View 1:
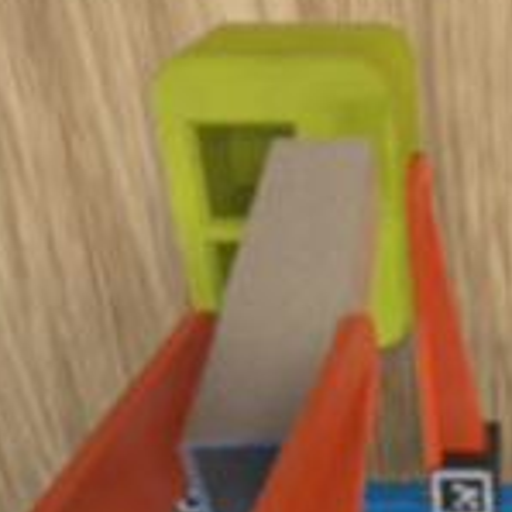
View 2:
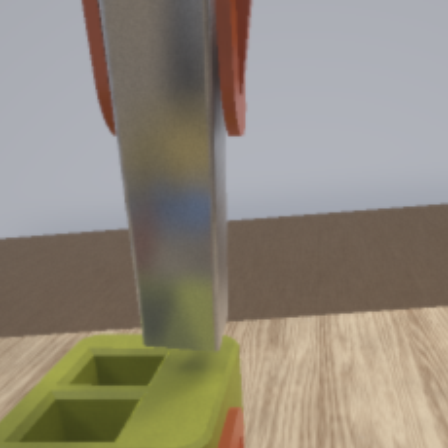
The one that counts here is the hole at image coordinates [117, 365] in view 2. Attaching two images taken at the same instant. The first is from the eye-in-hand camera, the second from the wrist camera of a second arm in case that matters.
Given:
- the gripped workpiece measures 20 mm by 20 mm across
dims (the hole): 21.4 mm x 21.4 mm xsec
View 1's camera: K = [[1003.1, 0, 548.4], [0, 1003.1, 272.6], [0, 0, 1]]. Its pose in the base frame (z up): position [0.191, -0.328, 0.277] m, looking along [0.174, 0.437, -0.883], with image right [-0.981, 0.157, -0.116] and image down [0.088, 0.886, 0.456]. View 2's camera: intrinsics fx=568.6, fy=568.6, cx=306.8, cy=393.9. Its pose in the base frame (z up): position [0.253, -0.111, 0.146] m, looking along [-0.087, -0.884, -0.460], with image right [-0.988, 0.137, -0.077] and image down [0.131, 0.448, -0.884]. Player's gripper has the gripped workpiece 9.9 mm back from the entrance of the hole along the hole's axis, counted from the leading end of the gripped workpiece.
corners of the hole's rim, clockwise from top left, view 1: [191, 127], [292, 128], [304, 221], [208, 220]
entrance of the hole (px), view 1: [249, 175]
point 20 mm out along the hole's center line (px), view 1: [217, 212]
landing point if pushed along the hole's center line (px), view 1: [339, 162]
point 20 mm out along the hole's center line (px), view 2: [105, 295]
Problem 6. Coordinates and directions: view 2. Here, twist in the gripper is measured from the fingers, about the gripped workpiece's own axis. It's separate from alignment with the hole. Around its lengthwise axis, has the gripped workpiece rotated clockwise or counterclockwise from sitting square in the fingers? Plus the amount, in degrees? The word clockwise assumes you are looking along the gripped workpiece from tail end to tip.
clockwise, 1 degree
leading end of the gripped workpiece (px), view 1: [328, 179]
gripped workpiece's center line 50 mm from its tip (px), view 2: [174, 136]
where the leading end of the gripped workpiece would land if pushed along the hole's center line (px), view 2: [191, 361]
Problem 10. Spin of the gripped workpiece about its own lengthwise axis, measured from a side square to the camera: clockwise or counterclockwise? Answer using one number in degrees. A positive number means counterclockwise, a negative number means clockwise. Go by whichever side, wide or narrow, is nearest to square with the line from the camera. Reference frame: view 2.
-12
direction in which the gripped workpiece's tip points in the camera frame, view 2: [-0.08, 0.76, 0.64]
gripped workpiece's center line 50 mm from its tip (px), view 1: [290, 350]
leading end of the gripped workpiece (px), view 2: [187, 328]
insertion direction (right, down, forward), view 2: [0.00, 0.89, 0.46]
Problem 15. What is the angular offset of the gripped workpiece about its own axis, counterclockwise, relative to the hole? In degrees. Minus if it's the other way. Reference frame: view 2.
0
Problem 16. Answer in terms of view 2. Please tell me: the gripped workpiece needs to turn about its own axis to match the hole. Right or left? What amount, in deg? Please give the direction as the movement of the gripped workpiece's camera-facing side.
0 degrees
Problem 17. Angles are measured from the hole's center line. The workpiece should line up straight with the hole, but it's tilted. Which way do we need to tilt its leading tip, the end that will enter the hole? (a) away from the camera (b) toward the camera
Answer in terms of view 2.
b
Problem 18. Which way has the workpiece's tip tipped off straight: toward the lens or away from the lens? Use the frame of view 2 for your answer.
Away from the lens, by 14°.
